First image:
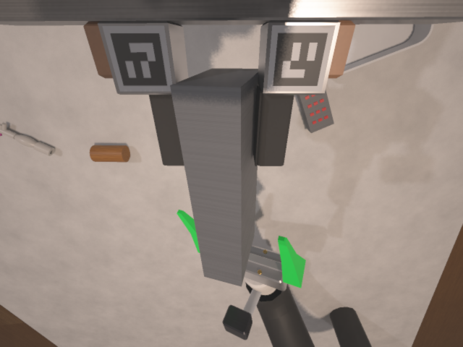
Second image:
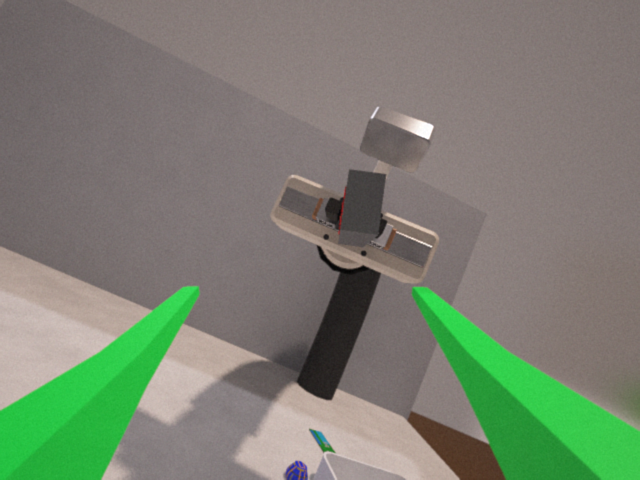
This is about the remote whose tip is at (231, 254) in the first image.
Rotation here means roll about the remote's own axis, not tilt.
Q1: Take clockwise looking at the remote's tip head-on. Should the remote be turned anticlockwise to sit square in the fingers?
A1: No

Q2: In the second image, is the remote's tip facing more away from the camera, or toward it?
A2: Toward

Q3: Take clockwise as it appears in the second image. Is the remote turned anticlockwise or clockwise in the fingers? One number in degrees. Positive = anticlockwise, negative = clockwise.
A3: +15
